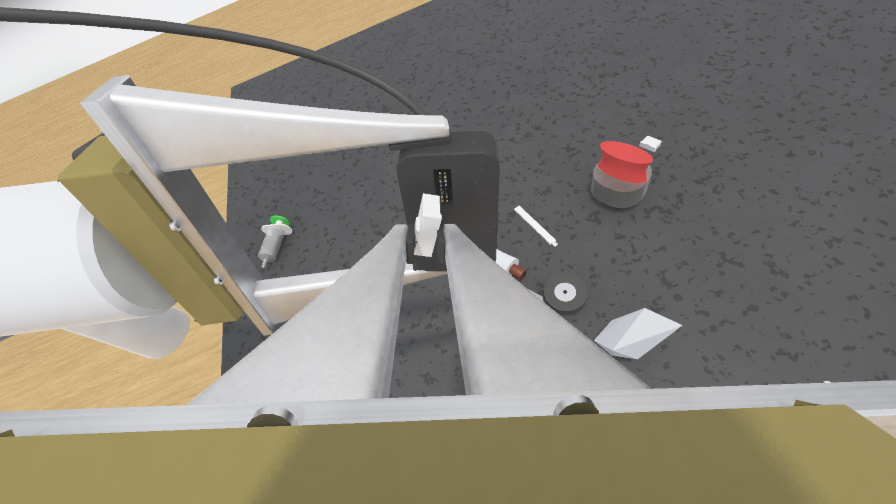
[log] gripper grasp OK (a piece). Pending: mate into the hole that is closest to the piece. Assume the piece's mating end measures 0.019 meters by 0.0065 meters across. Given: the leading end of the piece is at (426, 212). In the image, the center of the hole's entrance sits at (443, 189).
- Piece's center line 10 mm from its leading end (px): (427, 228)
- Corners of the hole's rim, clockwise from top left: (432, 169), (450, 168), (453, 208), (436, 208)
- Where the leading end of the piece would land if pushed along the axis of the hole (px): (427, 203)
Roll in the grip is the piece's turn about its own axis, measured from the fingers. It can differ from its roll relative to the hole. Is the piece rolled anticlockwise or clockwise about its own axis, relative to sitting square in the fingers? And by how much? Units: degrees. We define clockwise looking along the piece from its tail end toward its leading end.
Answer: Clockwise, 11°
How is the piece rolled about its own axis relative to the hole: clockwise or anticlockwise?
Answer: Clockwise
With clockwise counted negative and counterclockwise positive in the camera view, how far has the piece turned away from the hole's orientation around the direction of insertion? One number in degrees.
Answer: -16°
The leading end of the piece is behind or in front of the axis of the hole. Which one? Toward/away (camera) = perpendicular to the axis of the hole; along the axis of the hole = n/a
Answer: Behind
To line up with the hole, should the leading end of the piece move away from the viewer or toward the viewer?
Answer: Toward
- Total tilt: 5°
